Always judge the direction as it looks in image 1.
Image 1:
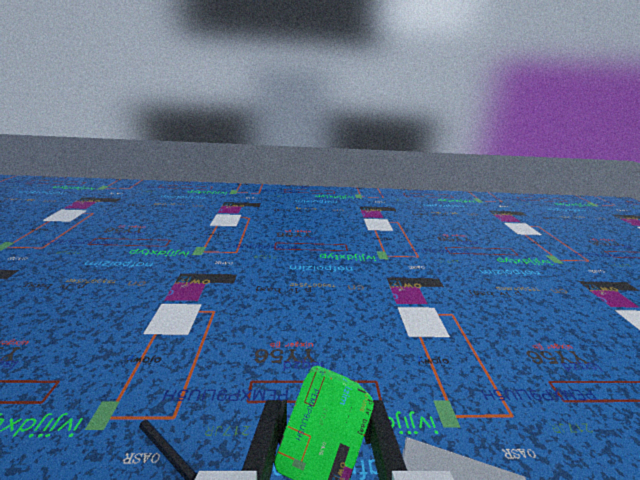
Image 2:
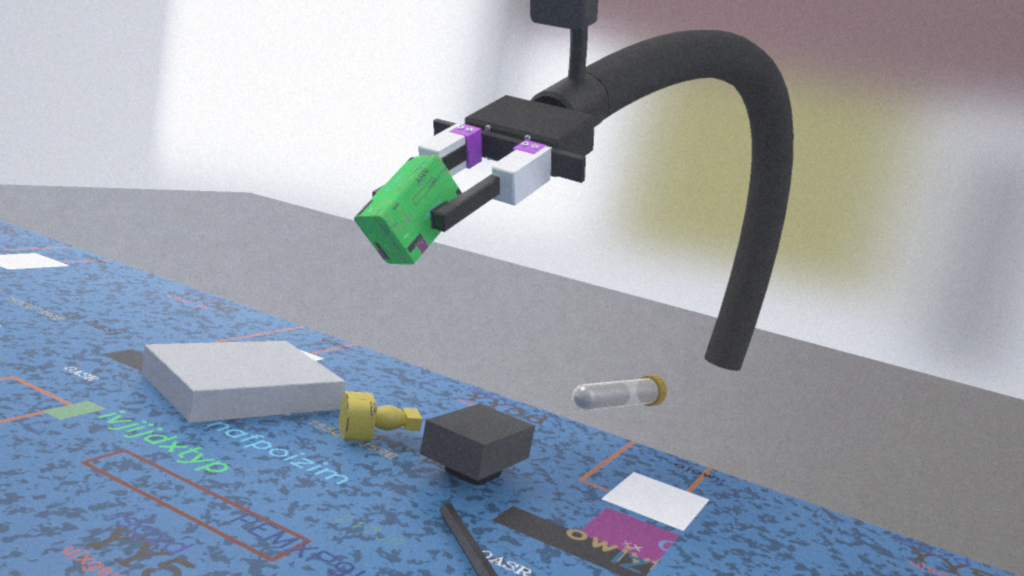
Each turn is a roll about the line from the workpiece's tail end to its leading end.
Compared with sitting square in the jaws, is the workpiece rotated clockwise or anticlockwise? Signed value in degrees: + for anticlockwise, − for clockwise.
-21.3

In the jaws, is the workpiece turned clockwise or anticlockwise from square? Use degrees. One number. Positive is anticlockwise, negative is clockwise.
-21.3
